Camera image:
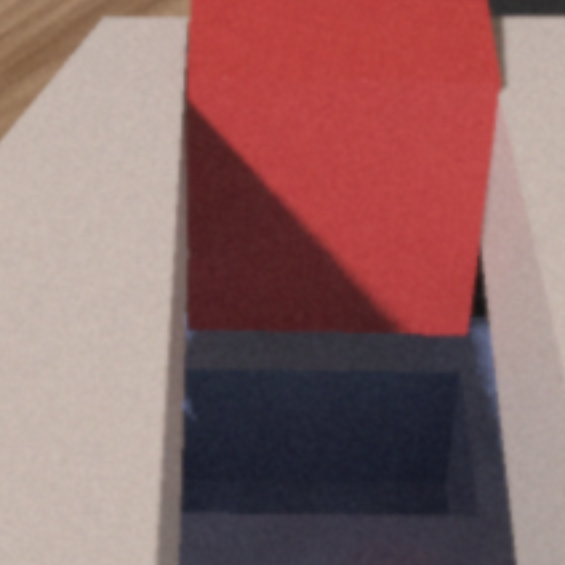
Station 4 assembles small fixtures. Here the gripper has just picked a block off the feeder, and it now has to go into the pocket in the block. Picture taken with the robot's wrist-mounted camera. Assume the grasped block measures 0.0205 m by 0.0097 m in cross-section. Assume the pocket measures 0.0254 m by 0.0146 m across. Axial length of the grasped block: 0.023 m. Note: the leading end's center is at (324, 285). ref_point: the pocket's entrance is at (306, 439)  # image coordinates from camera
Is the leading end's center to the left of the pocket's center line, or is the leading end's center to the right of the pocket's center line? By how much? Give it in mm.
Right, 0.6 mm

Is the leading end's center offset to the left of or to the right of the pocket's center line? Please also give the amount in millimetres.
Right, 0.6 mm

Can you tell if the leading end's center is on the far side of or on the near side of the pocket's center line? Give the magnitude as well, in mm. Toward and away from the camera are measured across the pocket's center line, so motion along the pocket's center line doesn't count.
Far side, 4.1 mm

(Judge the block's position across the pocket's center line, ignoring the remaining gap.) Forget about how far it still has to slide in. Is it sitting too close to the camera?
No

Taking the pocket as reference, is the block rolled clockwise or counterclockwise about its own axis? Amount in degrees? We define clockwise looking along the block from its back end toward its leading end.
Clockwise, 0.3°

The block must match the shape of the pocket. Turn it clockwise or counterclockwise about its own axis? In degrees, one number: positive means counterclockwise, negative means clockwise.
+0.3

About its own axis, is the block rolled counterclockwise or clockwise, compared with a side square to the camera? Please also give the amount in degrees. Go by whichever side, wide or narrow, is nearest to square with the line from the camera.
Counterclockwise, 4.7°
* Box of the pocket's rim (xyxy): [138, 367, 479, 516]
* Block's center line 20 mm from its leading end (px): (339, 74)
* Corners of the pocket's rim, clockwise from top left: (145, 367), (460, 371), (479, 516), (138, 512)
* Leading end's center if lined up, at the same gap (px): (313, 323)
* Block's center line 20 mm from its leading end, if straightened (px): (339, 74)
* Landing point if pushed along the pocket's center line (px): (316, 400)
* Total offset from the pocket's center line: 4.1 mm
